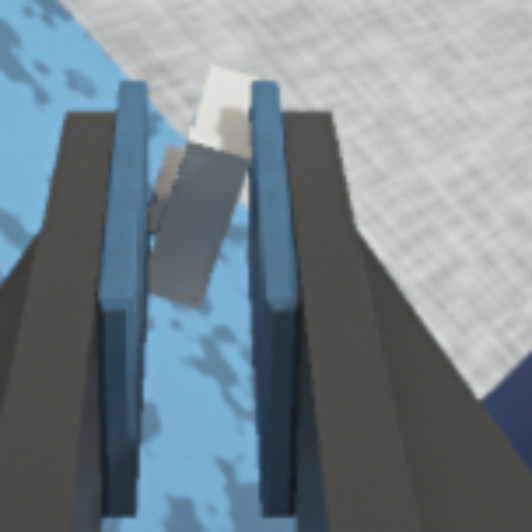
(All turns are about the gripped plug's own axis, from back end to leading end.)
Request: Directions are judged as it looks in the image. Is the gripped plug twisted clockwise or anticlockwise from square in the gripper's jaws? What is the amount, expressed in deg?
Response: Clockwise, 16 degrees
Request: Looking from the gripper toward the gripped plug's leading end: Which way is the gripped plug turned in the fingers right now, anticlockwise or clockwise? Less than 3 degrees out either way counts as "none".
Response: Clockwise
